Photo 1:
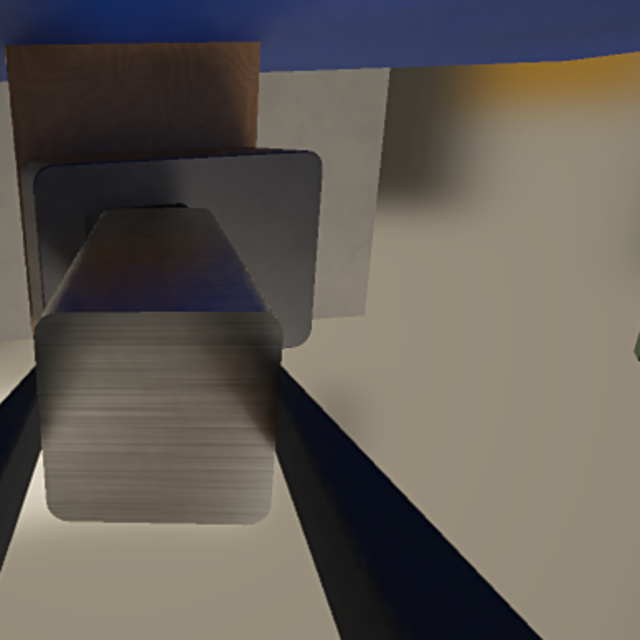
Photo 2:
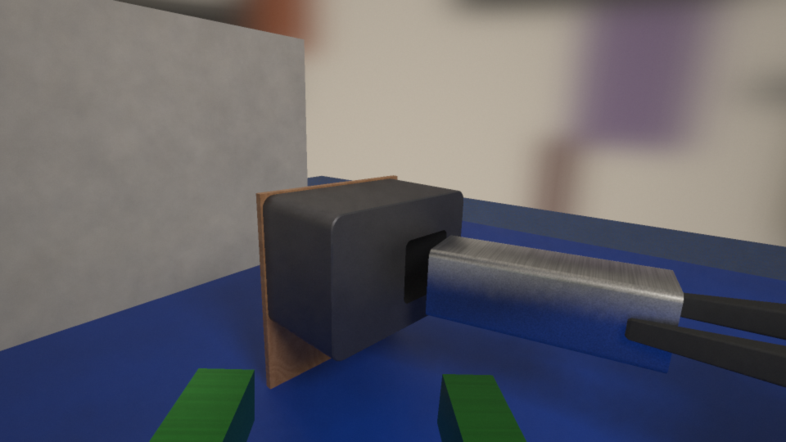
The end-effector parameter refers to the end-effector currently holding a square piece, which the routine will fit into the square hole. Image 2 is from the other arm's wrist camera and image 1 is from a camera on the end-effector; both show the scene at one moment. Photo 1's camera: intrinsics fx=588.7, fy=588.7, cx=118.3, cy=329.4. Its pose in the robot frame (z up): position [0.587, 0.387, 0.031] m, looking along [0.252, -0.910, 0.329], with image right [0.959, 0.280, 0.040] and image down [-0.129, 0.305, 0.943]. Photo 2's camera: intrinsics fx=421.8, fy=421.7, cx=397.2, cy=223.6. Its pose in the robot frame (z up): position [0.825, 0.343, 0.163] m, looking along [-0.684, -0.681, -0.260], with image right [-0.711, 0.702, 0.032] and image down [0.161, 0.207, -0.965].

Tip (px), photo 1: (156, 264)
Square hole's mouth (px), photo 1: (139, 260)
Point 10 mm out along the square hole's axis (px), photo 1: (147, 266)
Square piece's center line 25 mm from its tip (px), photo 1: (156, 284)
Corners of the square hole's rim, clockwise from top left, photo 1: (84, 209), (190, 202), (190, 305), (90, 316)
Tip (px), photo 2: (439, 273)
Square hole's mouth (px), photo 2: (426, 265)
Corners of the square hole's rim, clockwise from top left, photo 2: (406, 241), (447, 228), (443, 286), (403, 305)
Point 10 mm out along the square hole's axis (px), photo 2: (439, 270)
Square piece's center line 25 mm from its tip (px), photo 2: (483, 282)
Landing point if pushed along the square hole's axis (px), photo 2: (423, 267)
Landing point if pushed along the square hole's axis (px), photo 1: (146, 257)

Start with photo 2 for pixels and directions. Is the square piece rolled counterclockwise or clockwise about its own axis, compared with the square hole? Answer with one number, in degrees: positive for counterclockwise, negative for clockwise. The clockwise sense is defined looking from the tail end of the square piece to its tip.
-1

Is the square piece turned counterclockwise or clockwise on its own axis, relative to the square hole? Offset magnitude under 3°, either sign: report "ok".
ok

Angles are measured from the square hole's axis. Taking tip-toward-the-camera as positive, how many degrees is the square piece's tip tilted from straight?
15 degrees

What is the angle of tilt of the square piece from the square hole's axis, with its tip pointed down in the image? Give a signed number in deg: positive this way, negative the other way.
7

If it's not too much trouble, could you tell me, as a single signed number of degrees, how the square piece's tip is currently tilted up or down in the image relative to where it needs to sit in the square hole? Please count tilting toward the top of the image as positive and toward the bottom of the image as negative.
-7°

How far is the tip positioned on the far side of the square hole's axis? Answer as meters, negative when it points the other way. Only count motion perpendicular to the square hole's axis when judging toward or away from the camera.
-0.0020

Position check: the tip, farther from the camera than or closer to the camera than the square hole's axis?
Closer

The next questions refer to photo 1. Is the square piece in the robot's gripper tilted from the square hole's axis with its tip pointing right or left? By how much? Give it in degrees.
17° right
